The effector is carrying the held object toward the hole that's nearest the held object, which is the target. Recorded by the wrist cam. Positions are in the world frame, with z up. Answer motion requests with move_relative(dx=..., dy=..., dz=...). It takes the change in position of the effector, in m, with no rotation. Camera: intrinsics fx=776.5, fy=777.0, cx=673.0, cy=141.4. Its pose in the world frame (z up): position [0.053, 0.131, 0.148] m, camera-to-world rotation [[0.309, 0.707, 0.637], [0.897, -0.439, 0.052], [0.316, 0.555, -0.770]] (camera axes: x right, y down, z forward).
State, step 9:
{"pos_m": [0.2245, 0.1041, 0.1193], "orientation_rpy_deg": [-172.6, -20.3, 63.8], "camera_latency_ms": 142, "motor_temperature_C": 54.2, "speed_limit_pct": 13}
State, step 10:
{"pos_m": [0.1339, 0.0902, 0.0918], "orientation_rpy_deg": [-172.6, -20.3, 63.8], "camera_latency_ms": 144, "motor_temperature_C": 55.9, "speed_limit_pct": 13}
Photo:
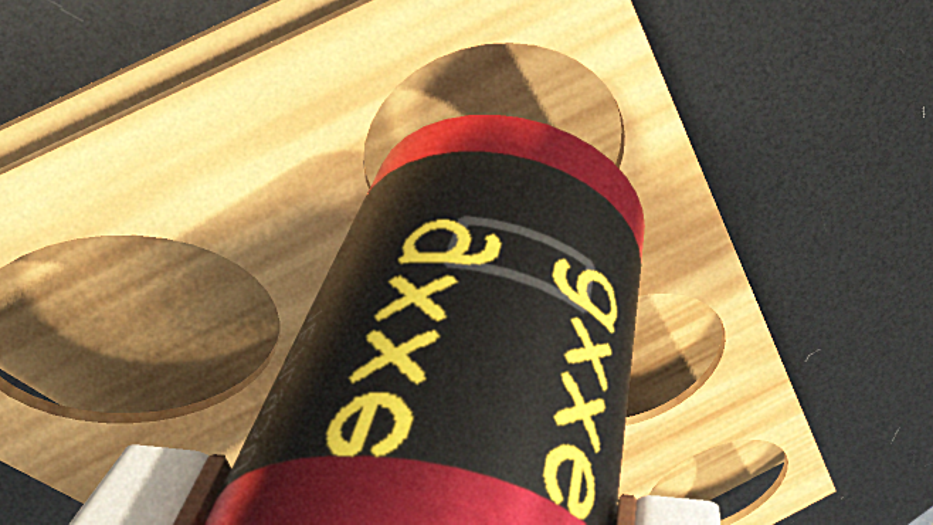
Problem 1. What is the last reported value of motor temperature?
55.9 C
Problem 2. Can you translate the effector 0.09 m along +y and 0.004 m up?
move_relative(dx=0.0000, dy=0.0900, dz=0.0040)
